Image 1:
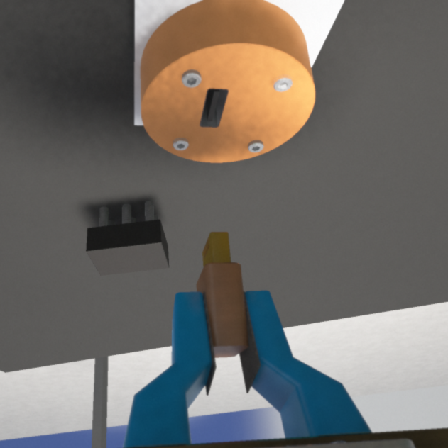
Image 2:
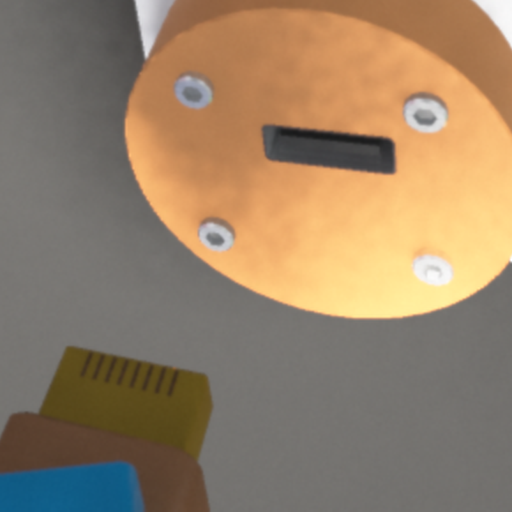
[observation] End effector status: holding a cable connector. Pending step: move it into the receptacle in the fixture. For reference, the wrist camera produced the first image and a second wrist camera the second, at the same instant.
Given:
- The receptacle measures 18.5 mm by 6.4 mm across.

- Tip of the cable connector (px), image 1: [214, 242]
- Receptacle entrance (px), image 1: [213, 109]
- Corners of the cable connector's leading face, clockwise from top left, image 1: [210, 231], [228, 231], [218, 252], [201, 252]
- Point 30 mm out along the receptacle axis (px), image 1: [219, 186]
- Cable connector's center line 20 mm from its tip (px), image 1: [219, 298]
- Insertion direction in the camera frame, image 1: [-0.05, -0.94, 0.34]
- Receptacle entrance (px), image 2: [328, 149]
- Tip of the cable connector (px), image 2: [138, 374]
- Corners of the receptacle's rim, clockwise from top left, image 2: [263, 125], [392, 139], [394, 173], [267, 158]
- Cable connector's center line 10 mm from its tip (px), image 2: [112, 449]
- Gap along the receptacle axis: 42.4 mm
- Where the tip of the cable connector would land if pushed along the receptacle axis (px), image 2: [220, 139]
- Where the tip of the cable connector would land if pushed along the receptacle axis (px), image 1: [207, 138]

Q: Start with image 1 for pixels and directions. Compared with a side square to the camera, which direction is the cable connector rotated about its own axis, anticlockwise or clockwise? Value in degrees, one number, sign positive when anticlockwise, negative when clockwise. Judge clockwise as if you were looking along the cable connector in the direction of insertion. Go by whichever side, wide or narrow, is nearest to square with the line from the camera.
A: -12

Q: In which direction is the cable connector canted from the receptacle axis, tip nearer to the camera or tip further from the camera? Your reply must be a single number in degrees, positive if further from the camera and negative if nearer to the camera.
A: -1

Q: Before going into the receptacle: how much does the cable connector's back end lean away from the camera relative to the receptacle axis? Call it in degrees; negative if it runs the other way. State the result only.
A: 1

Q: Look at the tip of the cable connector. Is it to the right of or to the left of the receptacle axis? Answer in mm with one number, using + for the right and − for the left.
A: -3.0

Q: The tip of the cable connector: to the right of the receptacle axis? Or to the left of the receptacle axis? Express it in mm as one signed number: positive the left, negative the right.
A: 3.0

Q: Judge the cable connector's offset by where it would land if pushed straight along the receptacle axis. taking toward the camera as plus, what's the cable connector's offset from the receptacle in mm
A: -16.0 mm

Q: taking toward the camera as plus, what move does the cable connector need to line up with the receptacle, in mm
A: +16.0 mm
